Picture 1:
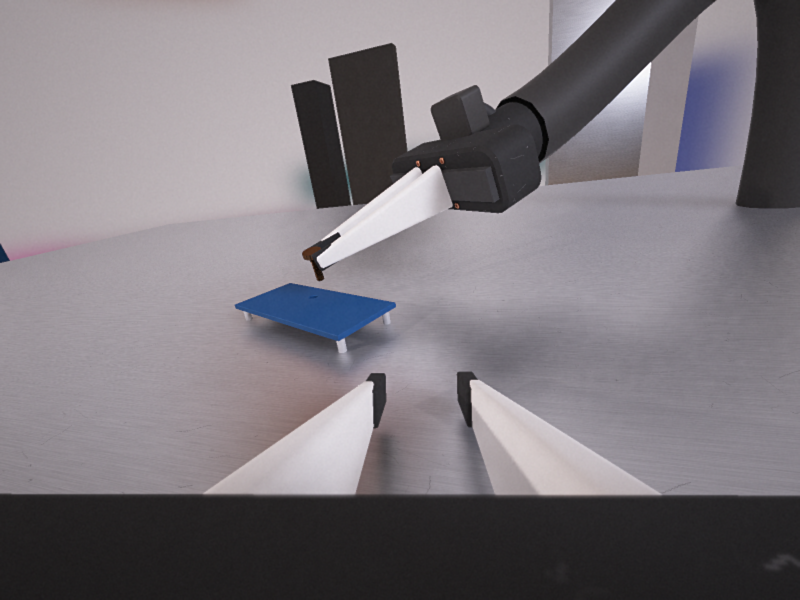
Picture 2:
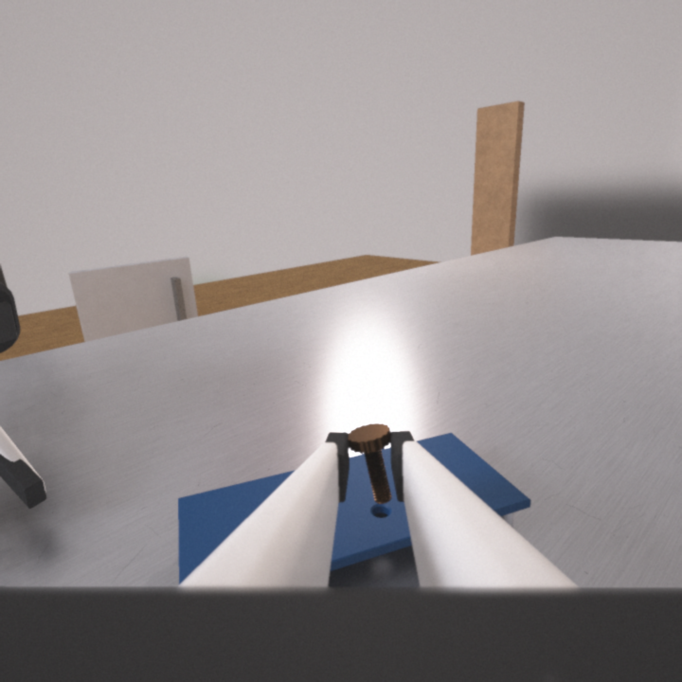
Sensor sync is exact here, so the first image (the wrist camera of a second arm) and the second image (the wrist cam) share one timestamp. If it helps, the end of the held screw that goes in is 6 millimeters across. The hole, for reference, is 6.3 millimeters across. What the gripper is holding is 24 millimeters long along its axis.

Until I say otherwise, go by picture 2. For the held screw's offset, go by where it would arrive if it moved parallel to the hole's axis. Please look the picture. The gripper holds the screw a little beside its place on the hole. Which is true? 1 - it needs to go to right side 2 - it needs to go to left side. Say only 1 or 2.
2

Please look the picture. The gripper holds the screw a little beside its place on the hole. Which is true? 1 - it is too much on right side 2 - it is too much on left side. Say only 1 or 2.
1

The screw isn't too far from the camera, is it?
No, it isn't.

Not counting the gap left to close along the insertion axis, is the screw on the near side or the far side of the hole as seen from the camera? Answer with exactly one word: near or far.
near

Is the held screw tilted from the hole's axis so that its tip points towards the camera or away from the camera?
towards

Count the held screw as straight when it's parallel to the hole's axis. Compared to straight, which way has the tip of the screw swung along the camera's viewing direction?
Toward the camera

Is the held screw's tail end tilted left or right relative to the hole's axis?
left

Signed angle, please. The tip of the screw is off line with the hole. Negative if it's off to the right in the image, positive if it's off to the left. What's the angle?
-11°
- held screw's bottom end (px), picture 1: [320, 279]
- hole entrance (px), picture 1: [313, 296]
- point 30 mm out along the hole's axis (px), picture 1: [304, 258]
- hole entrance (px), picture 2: [380, 510]
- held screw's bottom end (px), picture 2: [383, 499]
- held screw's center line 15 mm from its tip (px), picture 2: [374, 457]
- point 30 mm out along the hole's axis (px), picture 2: [379, 436]
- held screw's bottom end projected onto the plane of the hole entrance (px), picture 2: [383, 527]
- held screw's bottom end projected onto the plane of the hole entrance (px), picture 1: [323, 293]

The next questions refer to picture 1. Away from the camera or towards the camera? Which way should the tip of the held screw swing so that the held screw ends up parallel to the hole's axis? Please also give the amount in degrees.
12° towards

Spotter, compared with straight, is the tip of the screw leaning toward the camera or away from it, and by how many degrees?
Away from the camera, 12°

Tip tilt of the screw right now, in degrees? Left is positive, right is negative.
-5°
